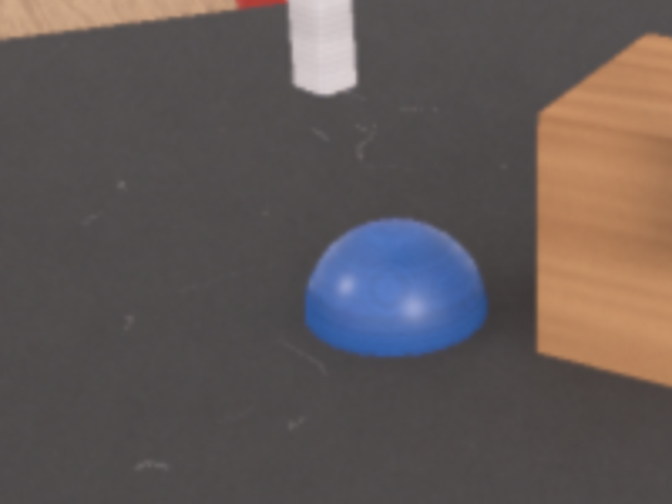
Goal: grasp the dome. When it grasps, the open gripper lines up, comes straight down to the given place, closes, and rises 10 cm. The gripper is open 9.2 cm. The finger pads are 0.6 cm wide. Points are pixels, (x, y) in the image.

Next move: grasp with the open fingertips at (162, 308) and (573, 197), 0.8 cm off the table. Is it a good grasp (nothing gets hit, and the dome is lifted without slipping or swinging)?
No.
